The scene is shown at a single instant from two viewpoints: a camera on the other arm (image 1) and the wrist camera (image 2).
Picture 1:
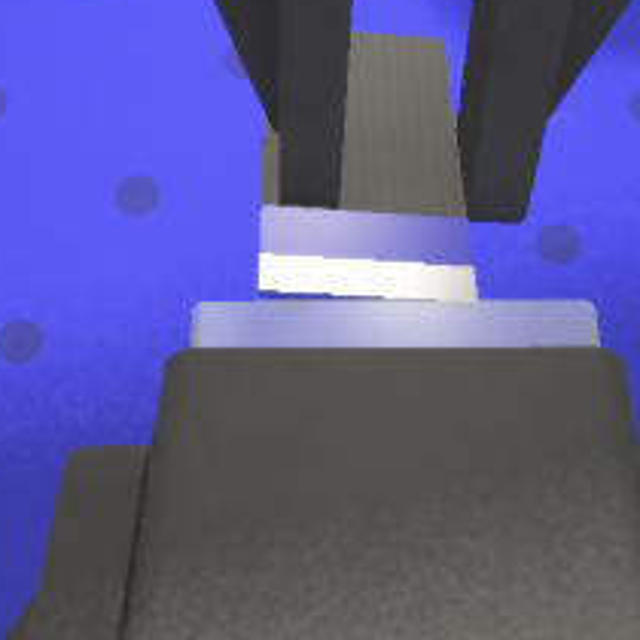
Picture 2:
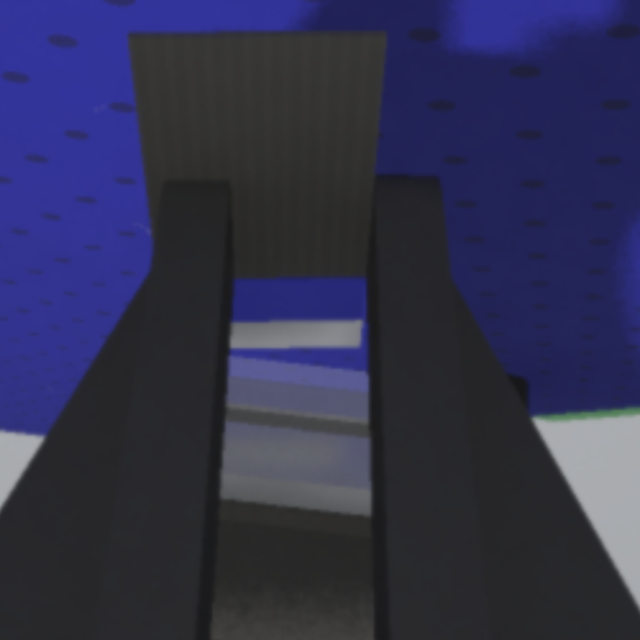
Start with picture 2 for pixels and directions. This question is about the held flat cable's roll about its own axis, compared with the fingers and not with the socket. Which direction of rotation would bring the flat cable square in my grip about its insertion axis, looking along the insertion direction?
Clockwise
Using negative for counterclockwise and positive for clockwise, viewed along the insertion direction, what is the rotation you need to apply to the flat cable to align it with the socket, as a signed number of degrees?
+7°
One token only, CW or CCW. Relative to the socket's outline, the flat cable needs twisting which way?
CW
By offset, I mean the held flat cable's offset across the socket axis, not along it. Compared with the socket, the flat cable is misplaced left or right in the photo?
Left
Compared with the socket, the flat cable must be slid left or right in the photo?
Right
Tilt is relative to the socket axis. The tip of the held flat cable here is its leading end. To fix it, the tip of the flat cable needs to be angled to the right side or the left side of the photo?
It needs to be angled to the left side.
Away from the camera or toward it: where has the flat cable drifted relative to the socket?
Away from it
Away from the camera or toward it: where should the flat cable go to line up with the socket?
Toward it
